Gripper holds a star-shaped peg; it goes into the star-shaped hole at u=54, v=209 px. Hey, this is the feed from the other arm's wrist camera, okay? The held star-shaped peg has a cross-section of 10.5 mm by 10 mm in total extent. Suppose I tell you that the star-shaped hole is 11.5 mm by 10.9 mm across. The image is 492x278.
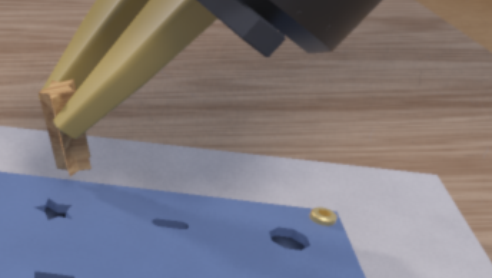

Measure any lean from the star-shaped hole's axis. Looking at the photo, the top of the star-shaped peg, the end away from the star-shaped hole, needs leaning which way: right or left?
right
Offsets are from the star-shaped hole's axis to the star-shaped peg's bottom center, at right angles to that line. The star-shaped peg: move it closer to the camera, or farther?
Closer
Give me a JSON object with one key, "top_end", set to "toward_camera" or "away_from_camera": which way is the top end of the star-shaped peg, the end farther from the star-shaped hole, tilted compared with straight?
{"top_end": "toward_camera"}
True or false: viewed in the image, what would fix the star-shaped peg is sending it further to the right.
False
